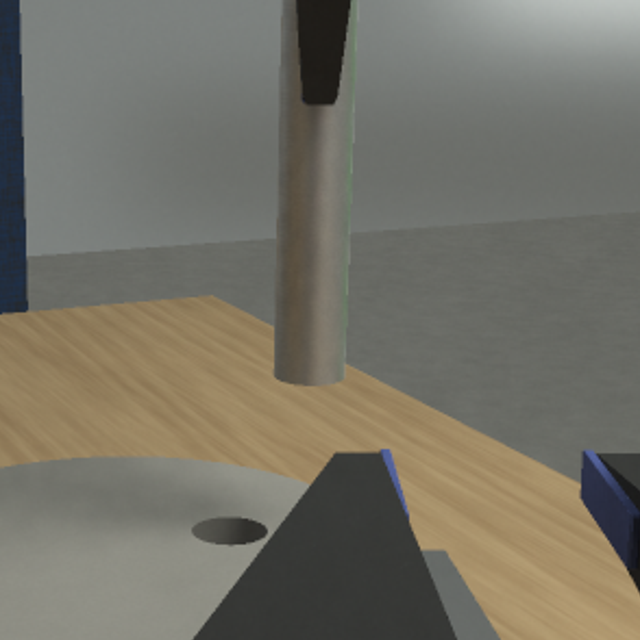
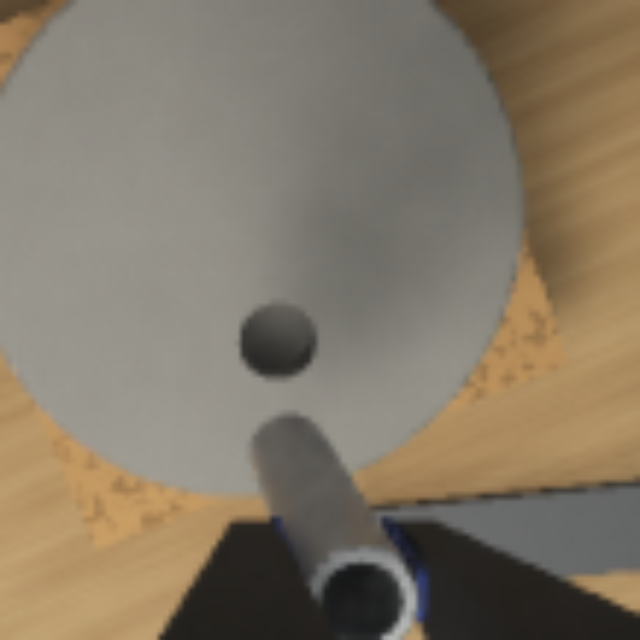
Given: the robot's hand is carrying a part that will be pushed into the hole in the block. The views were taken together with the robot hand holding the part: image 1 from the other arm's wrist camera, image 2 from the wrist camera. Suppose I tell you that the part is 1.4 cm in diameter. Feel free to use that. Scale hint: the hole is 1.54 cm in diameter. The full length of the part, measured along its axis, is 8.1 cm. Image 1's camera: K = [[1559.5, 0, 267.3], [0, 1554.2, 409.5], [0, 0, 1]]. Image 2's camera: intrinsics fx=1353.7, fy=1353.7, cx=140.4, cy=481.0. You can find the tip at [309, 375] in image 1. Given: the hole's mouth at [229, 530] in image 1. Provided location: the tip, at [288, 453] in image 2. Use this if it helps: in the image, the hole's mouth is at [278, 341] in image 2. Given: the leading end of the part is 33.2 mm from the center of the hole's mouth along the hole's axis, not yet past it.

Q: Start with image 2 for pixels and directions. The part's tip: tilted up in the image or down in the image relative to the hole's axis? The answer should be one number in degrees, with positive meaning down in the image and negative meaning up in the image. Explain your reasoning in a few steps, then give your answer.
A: Tip at [288, 453]
50 mm back along its center line: [326, 530]
If it were straight, that would be at [326, 530]
The difference has a component of 0.0 px down in the image
At about 6.84 px/mm, that's 0.0 / 6.84 = 0.0 mm
Its rear end leans asin(0.0 / 50) = 0° that way
=> 0

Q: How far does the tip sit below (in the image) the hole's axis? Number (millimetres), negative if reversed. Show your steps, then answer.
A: Tip at [288, 453], hole at [278, 341]
Gap along the axis ≈ 33.2 mm
Pushed straight in, it lands at [271, 416]
Its miss has a component of 75.3 px down in the image
Scale that way ≈ 4.97 px/mm
Offset = 75.3 / 4.97 = 15.2 mm
=> 15.2
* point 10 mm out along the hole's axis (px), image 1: [230, 484]
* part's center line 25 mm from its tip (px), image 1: [312, 250]
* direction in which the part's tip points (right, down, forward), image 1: [-0.02, 0.96, 0.29]
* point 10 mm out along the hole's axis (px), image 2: [283, 348]
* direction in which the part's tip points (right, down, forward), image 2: [0.00, -0.24, 0.97]
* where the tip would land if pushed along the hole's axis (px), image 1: [304, 533]

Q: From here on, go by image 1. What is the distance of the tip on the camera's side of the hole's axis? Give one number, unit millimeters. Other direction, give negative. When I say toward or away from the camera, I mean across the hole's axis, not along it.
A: 0.4
